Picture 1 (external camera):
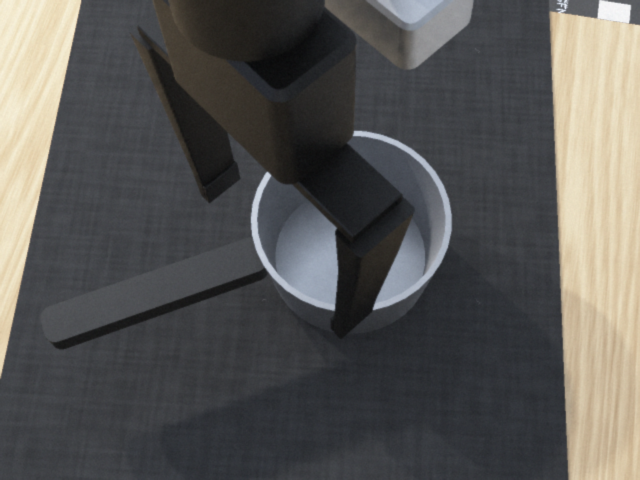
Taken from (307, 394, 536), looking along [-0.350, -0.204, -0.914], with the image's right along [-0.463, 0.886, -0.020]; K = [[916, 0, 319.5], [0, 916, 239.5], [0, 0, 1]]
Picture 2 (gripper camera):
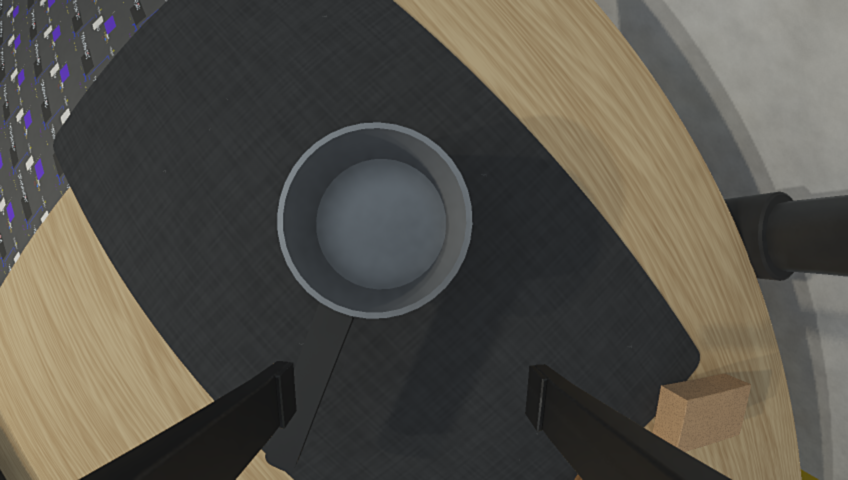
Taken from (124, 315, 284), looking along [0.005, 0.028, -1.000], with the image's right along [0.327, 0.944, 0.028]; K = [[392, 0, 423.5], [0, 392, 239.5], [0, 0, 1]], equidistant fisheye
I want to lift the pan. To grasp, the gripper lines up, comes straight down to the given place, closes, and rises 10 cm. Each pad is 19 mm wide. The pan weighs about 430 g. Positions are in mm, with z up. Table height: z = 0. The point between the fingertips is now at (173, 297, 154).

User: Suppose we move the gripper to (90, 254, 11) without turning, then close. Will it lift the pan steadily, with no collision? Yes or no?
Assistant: Yes

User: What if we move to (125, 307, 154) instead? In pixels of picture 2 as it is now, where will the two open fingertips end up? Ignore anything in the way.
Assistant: (273, 248) and (515, 252)

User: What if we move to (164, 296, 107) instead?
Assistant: (315, 334) and (492, 337)

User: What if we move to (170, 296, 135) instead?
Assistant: (304, 363) and (510, 366)

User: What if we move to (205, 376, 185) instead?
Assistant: (561, 433) and (752, 393)

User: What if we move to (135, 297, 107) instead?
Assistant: (295, 276) and (475, 279)

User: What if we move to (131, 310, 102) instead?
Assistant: (319, 257) and (495, 260)

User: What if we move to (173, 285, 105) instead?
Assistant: (303, 357) and (476, 361)

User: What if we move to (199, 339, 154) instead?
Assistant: (430, 416) and (637, 399)
